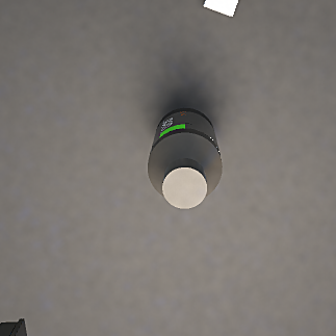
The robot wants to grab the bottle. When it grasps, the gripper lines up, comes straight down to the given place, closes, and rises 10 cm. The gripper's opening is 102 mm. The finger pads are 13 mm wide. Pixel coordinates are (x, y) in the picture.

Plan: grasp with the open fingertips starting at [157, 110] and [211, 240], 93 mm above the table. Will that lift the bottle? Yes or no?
Yes
